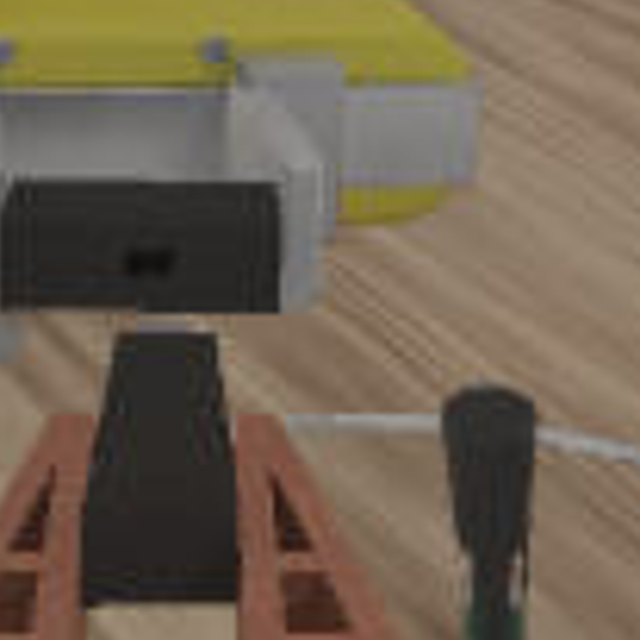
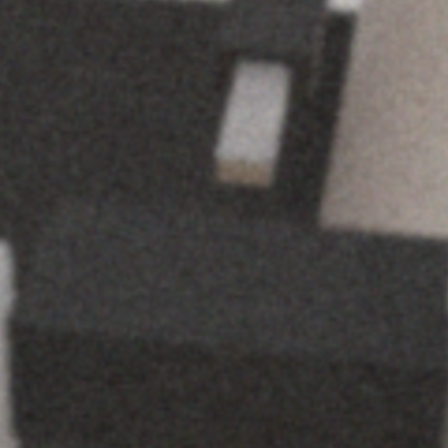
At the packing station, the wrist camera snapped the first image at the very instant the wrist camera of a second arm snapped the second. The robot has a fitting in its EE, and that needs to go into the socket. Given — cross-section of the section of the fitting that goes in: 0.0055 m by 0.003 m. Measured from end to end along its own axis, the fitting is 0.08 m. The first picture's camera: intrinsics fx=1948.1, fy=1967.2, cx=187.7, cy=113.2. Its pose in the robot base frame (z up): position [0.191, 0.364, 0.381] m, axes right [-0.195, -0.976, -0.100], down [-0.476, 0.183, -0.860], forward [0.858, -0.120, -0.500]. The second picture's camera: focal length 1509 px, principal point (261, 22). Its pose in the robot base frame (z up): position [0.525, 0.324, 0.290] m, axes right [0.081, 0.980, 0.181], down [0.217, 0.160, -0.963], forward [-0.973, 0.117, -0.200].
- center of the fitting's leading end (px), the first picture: (167, 330)
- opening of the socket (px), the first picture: (148, 263)
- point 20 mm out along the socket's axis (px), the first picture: (145, 319)
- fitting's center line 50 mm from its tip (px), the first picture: (163, 449)
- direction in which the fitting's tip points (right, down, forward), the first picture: [0.00, -0.11, 0.99]
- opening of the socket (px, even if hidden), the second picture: (242, 262)
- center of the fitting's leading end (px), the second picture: (242, 171)
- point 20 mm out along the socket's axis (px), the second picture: (269, 150)
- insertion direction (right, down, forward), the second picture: [-0.13, 0.44, -0.89]
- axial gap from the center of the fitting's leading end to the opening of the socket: 1.85 cm
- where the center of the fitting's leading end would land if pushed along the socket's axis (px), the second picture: (214, 277)
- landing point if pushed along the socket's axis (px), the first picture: (168, 278)
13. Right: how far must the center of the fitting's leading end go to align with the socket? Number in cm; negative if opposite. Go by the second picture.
+0.22
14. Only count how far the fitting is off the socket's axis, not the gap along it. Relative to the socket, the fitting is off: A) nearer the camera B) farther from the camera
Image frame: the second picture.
B
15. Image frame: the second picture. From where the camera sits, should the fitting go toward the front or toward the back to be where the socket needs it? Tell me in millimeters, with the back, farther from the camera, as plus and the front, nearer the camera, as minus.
-2.3 mm
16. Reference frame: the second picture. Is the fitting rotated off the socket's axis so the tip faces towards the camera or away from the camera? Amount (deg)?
away, 8°
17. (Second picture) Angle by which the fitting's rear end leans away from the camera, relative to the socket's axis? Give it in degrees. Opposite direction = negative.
-8
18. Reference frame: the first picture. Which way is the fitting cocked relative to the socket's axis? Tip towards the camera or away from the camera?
away
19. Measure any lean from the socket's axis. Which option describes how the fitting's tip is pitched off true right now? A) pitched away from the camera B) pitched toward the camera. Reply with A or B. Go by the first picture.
A
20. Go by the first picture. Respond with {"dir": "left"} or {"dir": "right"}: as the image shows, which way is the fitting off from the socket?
{"dir": "right"}
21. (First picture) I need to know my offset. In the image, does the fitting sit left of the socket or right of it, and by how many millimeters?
Right of it, 2.6 mm
